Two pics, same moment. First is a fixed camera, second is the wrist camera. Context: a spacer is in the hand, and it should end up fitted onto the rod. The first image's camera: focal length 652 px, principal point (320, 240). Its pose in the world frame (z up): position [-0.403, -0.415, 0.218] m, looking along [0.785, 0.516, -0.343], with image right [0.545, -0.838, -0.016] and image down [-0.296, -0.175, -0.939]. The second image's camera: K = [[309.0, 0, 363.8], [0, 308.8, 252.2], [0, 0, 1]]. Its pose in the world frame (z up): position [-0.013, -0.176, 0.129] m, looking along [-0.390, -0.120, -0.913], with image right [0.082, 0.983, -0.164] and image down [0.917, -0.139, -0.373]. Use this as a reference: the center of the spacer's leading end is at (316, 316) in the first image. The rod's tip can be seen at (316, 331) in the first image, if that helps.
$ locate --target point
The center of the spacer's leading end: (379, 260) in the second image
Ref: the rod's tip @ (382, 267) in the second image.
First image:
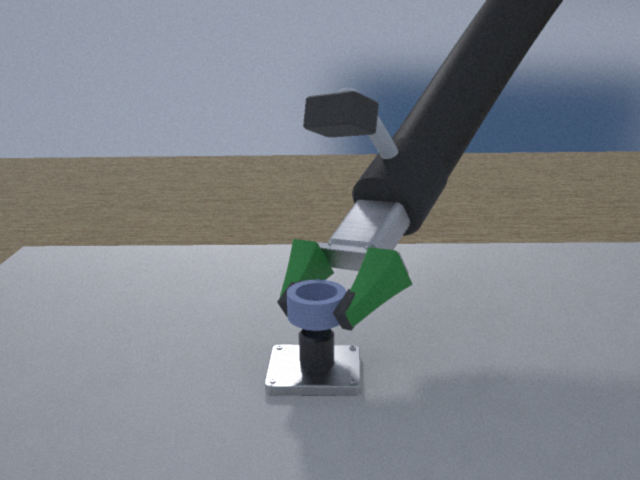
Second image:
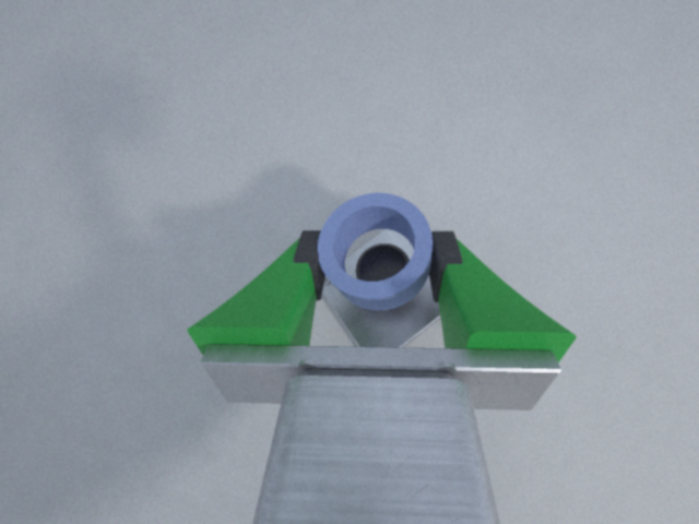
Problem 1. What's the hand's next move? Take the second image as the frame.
It's lined up and straight, so slide it straight on.
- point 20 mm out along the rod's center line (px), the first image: (315, 306)
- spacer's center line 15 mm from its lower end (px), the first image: (316, 297)
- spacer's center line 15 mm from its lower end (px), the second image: (375, 246)
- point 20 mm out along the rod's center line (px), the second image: (377, 250)
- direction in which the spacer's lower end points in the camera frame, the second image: [0.17, 0.37, 0.91]
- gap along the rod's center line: 11.3 mm
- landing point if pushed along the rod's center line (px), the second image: (382, 269)
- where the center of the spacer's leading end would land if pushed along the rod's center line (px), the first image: (317, 330)
